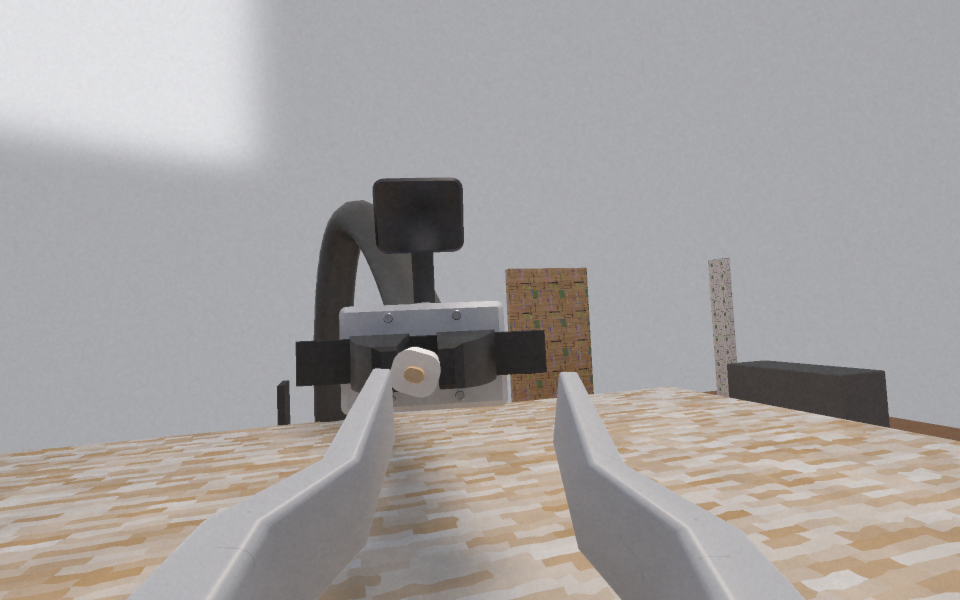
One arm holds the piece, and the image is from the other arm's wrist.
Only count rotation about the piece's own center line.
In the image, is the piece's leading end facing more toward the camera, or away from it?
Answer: Toward
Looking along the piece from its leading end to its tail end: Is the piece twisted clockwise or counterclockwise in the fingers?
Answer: Clockwise
